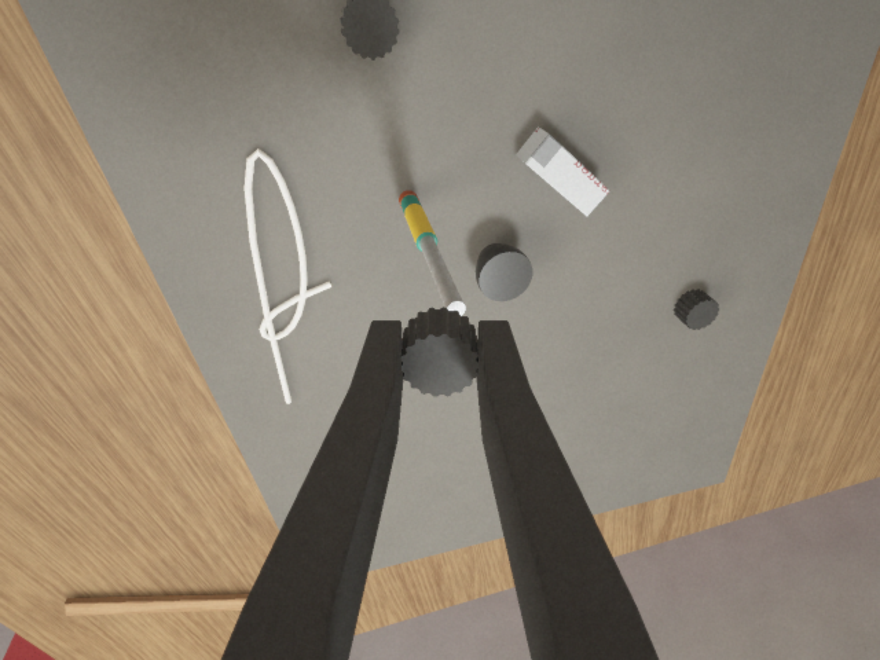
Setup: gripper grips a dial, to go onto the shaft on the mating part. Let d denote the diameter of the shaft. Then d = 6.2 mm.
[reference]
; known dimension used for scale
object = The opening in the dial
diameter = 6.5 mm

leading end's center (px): [439, 338]
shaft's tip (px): [456, 309]
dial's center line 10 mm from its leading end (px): [439, 359]
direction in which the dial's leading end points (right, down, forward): [0.00, -0.57, 0.82]
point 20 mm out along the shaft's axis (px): [471, 345]
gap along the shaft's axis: 14.2 mm
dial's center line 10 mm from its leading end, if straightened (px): [446, 358]
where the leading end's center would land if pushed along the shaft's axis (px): [430, 313]
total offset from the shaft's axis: 8.3 mm
